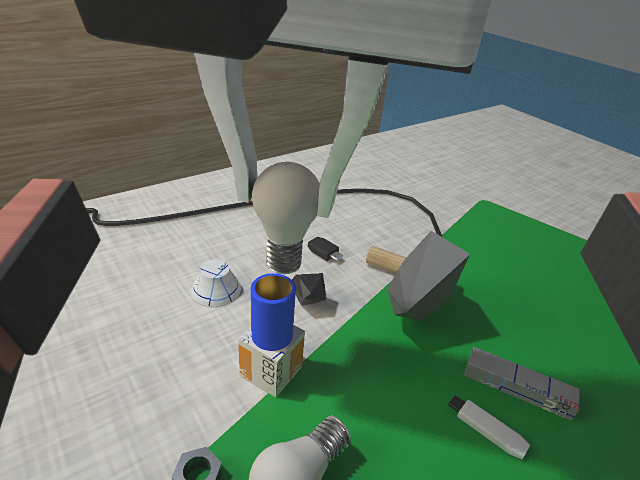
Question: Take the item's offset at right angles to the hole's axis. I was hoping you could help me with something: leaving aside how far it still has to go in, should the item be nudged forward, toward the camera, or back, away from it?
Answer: back

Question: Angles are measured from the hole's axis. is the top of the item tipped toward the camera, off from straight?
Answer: no

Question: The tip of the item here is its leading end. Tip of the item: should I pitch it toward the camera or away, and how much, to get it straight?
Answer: Away, 4°

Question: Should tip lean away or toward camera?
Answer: away

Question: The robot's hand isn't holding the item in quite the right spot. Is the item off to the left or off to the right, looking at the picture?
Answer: It's off to the right.

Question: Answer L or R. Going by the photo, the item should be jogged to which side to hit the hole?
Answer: L
